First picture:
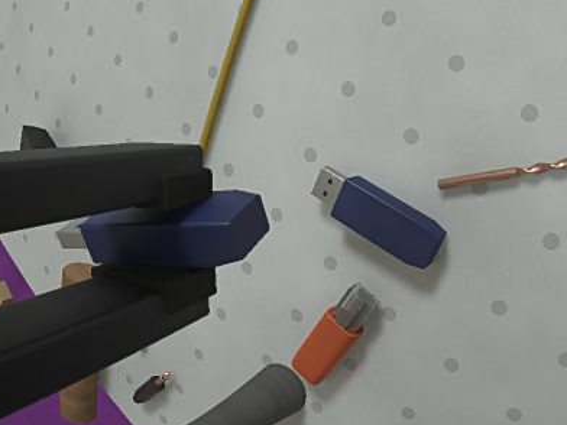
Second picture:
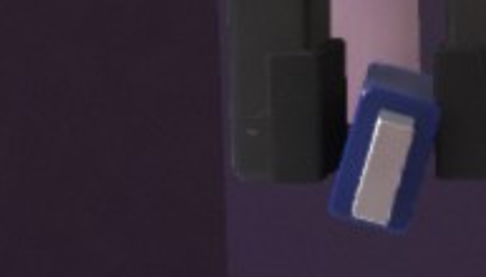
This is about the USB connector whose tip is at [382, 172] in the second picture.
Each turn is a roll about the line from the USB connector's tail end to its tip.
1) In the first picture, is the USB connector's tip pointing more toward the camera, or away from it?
Away

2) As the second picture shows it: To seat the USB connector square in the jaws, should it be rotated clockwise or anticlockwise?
Anticlockwise
